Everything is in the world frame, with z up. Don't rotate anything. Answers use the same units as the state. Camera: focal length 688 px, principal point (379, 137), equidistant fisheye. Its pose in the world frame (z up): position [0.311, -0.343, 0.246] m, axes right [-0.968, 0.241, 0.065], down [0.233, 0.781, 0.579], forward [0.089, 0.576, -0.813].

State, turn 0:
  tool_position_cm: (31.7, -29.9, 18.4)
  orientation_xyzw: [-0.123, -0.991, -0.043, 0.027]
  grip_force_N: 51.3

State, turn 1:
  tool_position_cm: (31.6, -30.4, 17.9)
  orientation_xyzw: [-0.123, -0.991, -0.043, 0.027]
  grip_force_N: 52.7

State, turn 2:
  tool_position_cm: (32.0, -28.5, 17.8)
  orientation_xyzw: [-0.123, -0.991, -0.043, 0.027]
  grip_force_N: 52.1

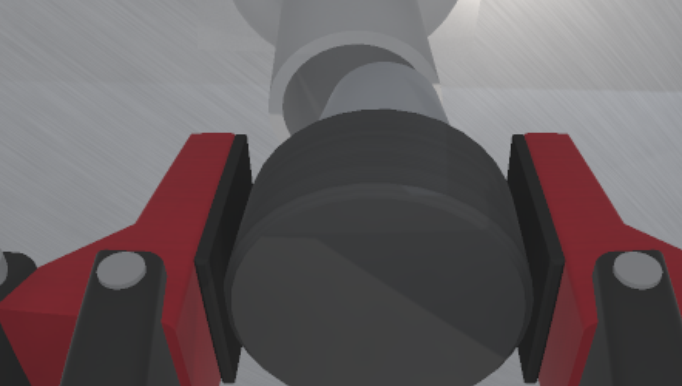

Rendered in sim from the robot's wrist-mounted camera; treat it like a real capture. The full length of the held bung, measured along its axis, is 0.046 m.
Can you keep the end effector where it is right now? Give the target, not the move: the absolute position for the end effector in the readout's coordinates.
(32.0, -28.5, 17.8)
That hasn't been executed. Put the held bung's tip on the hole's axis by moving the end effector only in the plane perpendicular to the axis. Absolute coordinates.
(32.5, -28.5, 17.8)
